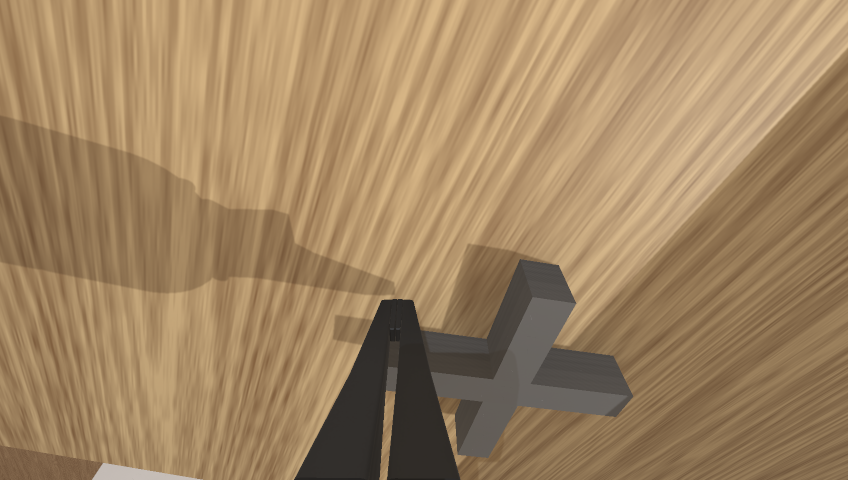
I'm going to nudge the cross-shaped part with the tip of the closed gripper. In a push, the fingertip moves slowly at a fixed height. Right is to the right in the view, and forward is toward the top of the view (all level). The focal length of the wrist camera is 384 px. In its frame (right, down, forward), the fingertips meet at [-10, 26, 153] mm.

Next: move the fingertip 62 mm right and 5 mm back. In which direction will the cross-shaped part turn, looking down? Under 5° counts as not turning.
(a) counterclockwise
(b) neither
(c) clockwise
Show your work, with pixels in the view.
The push goes from [397, 304] to [549, 315].
In the view, it goes mostly right.
The center of mass is at [501, 371]. Projected to the push's height, it's at [500, 364].
The push's line passes above the center of mass.
Pushing right, above the center of mass, turns it clockwise.
Answer: c

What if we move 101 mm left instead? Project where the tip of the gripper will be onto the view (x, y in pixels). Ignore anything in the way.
[145, 304]

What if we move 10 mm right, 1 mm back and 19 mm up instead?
[423, 343]

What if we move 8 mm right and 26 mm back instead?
[419, 347]
